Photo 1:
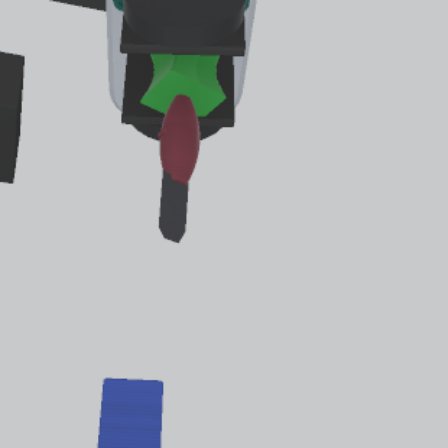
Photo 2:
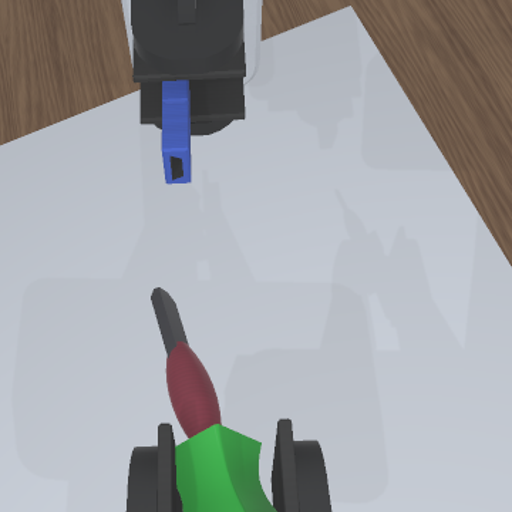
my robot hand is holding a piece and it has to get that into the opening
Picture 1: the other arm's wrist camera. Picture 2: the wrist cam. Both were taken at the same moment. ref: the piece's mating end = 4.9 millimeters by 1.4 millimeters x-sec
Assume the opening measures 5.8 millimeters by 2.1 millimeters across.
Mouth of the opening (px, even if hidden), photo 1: (133, 386)
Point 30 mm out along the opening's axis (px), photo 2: (177, 314)
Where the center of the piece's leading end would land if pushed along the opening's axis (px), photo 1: (167, 394)
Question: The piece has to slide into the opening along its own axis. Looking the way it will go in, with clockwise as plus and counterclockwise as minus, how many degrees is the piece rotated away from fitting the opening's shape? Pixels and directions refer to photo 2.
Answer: -32°
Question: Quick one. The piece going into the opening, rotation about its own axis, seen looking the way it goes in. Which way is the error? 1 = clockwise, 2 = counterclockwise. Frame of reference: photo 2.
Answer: 2
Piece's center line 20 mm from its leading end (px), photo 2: (196, 407)
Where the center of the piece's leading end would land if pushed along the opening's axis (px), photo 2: (162, 147)
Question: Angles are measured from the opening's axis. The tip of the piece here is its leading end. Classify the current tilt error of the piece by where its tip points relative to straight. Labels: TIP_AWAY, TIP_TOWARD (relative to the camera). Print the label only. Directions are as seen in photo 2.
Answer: TIP_AWAY
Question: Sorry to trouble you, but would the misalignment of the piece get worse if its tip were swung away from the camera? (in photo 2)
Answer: Yes
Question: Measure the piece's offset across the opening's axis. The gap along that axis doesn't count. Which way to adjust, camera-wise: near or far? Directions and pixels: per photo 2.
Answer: Far.
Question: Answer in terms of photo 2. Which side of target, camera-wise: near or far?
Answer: Near.
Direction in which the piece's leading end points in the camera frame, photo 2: [-0.26, -0.83, 0.49]
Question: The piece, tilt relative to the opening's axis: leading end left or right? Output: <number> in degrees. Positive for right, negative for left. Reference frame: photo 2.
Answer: -14
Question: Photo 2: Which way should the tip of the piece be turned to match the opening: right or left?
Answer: Right
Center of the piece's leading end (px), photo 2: (161, 291)
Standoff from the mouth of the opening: 29.0 mm
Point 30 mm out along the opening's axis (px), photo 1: (143, 225)
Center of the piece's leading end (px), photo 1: (172, 239)
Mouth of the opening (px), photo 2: (176, 167)
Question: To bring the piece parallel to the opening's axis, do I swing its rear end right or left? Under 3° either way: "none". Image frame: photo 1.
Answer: none
